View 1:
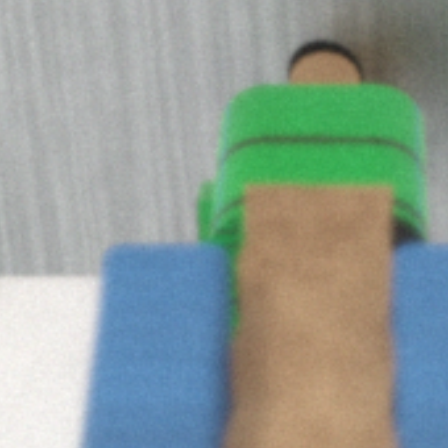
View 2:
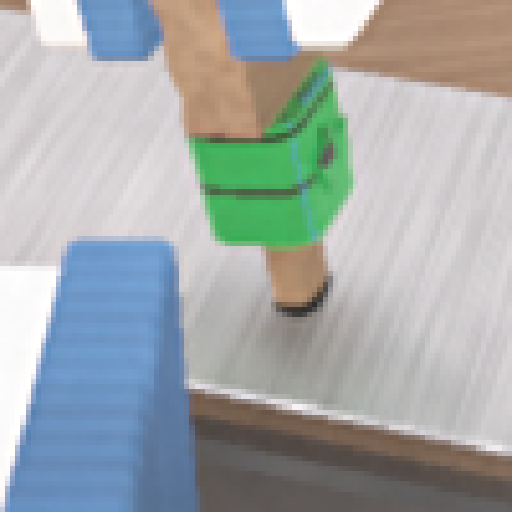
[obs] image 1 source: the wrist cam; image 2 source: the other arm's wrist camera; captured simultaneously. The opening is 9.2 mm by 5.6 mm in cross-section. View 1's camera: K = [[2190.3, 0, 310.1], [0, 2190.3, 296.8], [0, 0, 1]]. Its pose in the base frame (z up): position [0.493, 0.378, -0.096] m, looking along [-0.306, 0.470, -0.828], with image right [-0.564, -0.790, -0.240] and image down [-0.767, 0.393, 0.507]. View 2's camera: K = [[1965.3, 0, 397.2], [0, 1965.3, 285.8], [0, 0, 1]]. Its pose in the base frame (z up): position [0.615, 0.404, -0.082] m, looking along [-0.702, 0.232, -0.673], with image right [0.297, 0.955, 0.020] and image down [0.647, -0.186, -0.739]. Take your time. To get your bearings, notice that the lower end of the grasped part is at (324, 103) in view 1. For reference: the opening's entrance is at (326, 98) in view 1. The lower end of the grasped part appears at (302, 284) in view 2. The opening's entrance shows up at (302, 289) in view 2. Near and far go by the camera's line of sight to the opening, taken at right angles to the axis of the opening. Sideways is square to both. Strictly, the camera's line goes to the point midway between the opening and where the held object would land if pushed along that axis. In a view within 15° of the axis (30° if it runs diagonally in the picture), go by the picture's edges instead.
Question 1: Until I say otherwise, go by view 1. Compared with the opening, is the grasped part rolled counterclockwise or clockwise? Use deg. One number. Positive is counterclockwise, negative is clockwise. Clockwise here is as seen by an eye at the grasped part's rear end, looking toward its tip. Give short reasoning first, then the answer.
Across its tip, its midline runs from (290, 102) to (357, 103)
Matched to the opening, that would run from (290, 104) to (357, 101)
So it's rolled about 4° clockwise
=> -4
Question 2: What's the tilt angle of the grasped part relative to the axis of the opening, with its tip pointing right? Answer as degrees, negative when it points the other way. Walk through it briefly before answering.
Tip at (324, 103)
30 mm back along its center line: (317, 361)
If it were straight, that would be at (205, 321)
The difference has a component of 117.0 px right
At about 16.76 px/mm, that's 117.0 / 16.76 = 7.0 mm
Its rear end leans asin(7.0 / 30) = 13° that way, so its tip points left
=> -13
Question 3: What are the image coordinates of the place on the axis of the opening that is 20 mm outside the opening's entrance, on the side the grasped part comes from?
(253, 234)
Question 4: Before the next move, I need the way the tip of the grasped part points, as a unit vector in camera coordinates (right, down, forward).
[0.02, -0.59, 0.81]
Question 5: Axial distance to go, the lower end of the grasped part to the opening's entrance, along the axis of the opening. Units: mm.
0.8 mm
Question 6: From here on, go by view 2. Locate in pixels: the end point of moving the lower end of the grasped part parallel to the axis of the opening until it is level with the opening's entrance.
(302, 290)
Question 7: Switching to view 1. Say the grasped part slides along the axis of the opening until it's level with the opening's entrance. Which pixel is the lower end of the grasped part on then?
(327, 98)
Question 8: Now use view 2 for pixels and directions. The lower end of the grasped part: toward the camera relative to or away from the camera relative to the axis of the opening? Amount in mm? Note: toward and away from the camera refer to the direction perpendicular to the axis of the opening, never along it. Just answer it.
0.0 mm
